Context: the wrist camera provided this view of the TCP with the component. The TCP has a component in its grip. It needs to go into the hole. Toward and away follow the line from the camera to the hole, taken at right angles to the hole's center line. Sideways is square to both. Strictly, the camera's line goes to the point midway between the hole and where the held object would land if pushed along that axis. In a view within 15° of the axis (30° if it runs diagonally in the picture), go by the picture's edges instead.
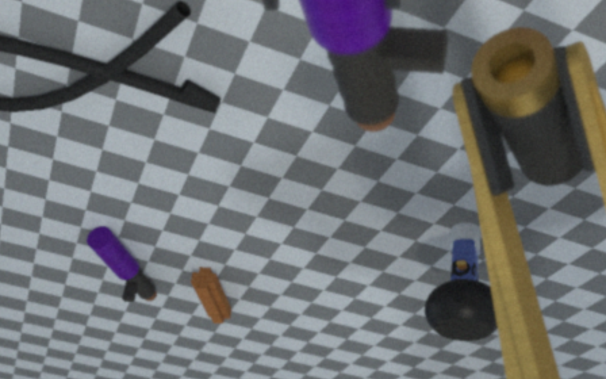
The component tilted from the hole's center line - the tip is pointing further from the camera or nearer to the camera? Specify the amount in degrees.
11° further
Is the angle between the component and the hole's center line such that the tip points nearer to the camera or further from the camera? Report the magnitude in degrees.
11° further
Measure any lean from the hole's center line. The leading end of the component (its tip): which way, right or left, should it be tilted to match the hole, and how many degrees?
Right, 13°
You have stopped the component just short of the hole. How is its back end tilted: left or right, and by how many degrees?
Right, 13°
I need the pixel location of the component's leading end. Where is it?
(374, 114)
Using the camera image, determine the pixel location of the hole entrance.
(511, 62)
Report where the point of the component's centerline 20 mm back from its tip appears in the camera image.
(361, 61)
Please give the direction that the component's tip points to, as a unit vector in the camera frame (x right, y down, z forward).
[0.14, 0.31, 0.94]
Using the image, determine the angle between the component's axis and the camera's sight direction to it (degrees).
29
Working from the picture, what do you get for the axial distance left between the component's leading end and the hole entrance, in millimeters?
1.7
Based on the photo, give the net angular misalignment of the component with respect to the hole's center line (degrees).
17
